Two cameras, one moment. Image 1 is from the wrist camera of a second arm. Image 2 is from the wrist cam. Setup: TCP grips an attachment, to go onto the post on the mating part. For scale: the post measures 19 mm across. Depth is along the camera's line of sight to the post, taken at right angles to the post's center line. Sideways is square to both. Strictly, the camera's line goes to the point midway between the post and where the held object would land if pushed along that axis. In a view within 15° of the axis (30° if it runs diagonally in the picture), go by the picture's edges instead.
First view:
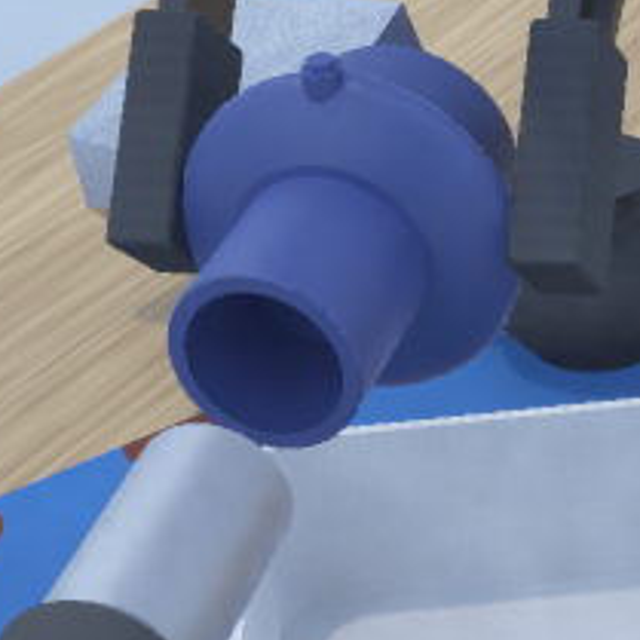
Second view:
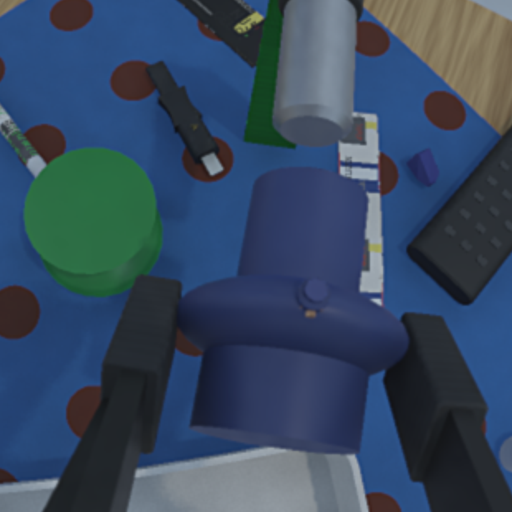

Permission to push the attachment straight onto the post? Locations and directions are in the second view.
Not yet. Swing the attachment's rear end 3.1 degrees to the right and 3.3 degrees away from the viewer, pivoting on its leading end. Move the attachment 1 mm to the left and 5 mm away from the viewer. Then guide it straight on.
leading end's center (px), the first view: (263, 364)
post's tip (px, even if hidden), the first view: (220, 484)
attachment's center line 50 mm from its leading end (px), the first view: (398, 162)
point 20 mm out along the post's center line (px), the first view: (274, 393)
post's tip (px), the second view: (311, 132)
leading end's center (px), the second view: (310, 195)
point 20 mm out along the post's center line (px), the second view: (305, 210)
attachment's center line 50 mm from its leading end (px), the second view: (276, 428)
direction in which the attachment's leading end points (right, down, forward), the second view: [0.15, -0.90, 0.42]
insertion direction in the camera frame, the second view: [0.10, -0.93, 0.37]
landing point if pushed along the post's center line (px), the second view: (316, 121)
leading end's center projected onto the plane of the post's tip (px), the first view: (212, 446)
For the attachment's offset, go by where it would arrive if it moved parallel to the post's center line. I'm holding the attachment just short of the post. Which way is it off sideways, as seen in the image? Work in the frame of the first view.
Left.
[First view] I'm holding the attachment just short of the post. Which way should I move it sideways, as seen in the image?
Right.
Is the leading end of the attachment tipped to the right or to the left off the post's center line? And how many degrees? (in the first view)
left, 1.4 degrees
